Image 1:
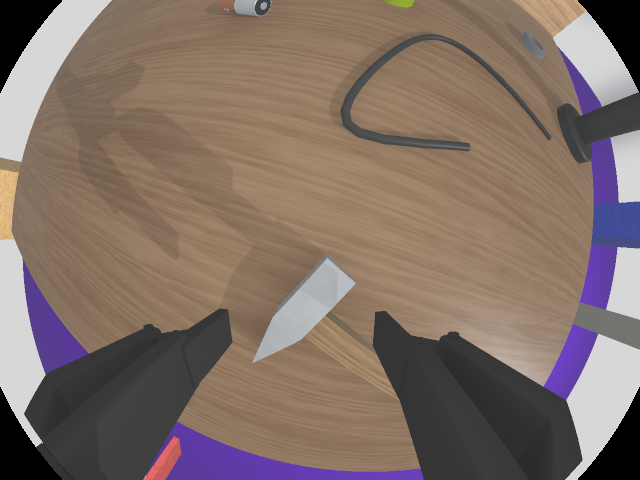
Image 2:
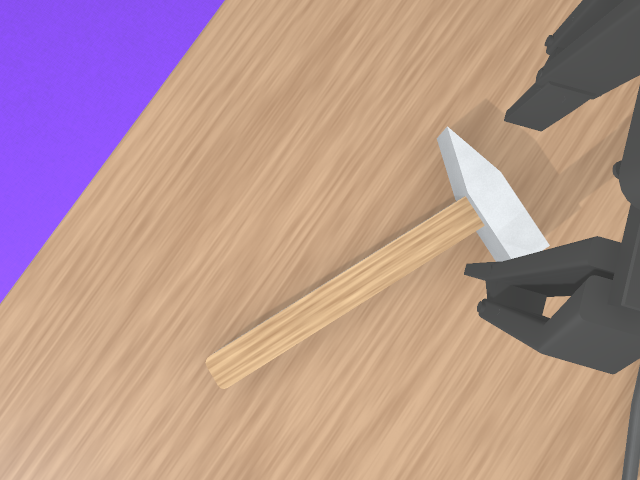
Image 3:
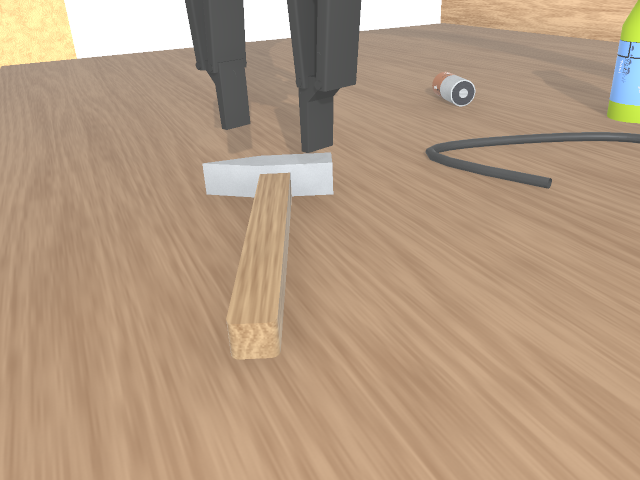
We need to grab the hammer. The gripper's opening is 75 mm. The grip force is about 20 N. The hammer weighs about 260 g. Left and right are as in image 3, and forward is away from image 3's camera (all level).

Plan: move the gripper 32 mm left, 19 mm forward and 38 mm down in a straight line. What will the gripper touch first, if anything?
The hammer
